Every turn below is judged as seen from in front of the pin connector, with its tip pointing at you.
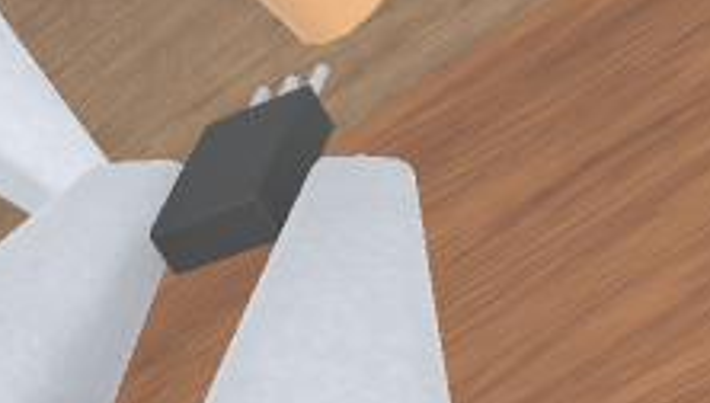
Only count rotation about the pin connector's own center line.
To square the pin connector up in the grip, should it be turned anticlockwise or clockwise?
anticlockwise
